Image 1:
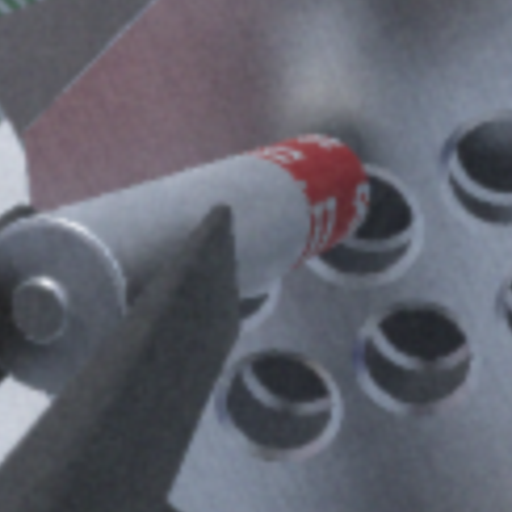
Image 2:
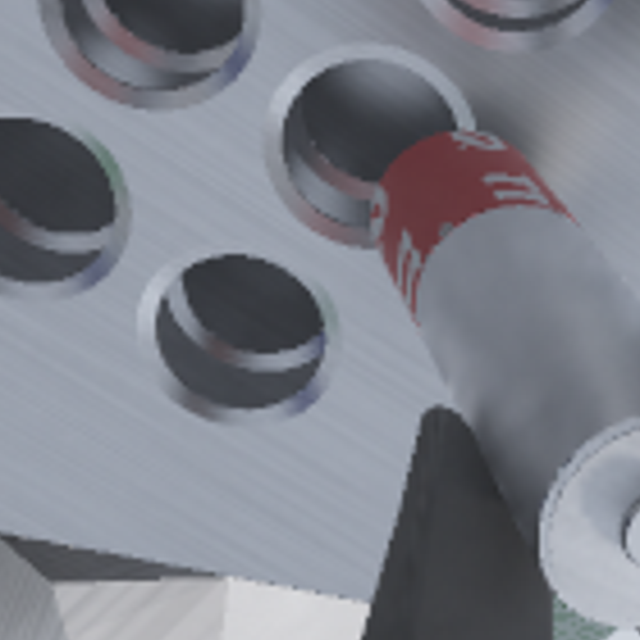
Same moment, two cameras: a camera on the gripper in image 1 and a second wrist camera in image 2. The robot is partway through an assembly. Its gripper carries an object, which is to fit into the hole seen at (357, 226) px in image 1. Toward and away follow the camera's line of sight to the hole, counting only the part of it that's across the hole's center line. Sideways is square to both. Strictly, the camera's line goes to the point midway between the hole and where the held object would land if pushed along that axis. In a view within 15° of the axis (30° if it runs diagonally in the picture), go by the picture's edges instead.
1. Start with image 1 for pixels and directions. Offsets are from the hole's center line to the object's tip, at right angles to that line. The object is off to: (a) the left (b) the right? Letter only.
a
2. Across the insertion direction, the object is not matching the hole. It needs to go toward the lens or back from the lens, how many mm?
Back from the lens, 5.9 mm.
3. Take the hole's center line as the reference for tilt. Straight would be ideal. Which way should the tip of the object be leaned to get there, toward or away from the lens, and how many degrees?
Toward the lens, 3°
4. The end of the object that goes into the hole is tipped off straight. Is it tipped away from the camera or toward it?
away
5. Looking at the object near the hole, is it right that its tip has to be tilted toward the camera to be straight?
Yes
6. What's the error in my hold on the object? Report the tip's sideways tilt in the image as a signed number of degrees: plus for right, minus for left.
15°
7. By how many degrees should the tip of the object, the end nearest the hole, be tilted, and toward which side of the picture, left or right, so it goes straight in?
15° to the left
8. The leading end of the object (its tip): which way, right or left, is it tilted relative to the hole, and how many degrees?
Right, 15°
